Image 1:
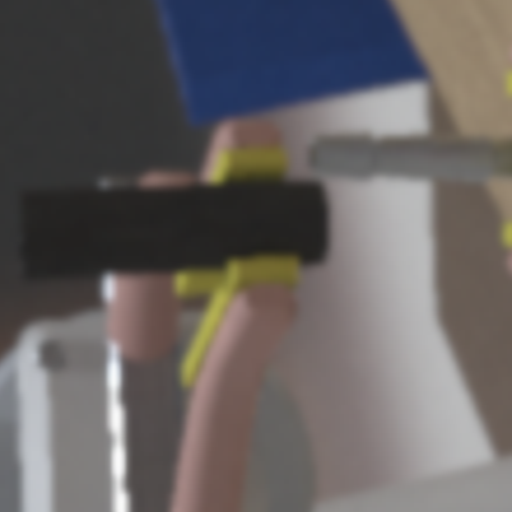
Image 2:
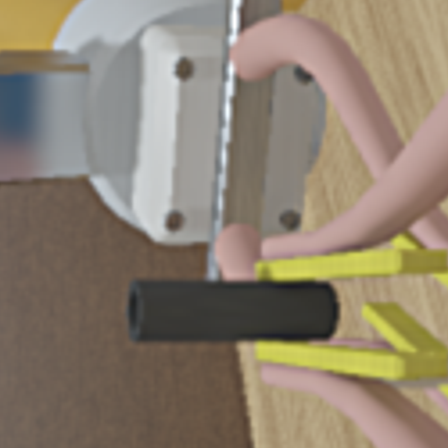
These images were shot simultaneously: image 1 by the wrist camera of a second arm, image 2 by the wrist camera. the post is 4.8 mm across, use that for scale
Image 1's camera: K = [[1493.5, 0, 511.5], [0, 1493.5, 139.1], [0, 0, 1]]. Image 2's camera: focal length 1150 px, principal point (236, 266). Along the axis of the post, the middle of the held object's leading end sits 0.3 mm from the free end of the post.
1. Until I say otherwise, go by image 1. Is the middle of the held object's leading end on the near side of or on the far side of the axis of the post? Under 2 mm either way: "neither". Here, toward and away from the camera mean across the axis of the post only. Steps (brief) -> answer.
Image 1: leading end at (322, 221), post at (311, 156)
Image 2: leading end at (328, 311), post at (350, 376)
Let g be the gap along the axis, d the offset away from image 1's camera, and s the offset downward in image 1
s ≈ 5.9 mm
In image 1 it looks -1.0 mm out along the axis: 0.98 g + 0.18 d = -1.0
In image 2 it looks 2.0 mm out along the axis: 0.91 g - 0.37 d - 0.17 s = 2.0
Solving: g = 0.3 mm, d = -7.3 mm
Answer: Near side
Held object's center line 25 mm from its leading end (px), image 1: (22, 235)
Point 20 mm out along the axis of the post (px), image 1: (87, 153)
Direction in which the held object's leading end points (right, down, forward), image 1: [0.95, -0.03, 0.33]
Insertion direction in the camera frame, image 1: [0.95, 0.01, 0.31]
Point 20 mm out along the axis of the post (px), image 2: (191, 387)
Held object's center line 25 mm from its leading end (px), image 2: (134, 310)
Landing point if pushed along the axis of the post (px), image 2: (331, 311)
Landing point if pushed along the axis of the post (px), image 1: (325, 221)
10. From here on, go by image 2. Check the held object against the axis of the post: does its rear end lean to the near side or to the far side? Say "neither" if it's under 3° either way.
neither
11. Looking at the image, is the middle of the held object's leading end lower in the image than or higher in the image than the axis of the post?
Higher
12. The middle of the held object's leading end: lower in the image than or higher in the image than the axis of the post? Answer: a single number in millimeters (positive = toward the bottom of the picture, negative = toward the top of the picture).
-8.2
